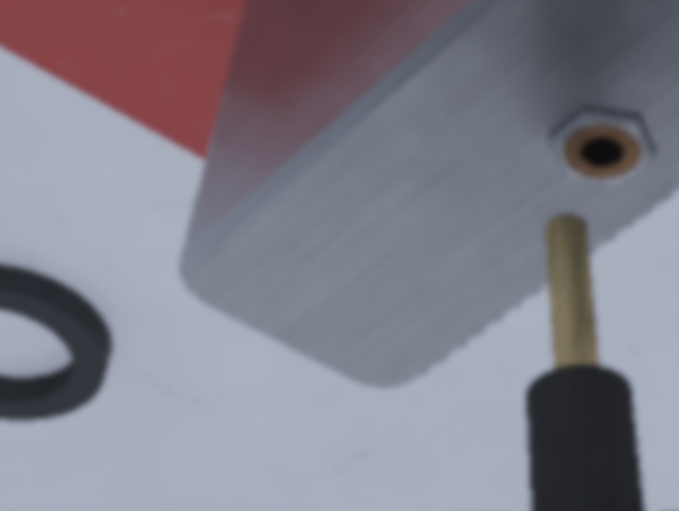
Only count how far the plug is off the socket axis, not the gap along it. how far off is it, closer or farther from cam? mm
farther, 1.3 mm
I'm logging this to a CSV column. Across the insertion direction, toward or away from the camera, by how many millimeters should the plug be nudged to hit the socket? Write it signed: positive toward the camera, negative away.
1.3
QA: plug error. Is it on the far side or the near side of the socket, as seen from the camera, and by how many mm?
Far side, 1.3 mm
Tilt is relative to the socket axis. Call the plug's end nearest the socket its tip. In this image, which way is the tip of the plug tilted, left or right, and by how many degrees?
Left, 4 degrees
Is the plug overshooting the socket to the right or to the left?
left
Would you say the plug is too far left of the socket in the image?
Yes
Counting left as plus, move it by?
-3.3 mm
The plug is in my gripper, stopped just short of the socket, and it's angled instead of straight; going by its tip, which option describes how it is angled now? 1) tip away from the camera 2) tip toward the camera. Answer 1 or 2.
2
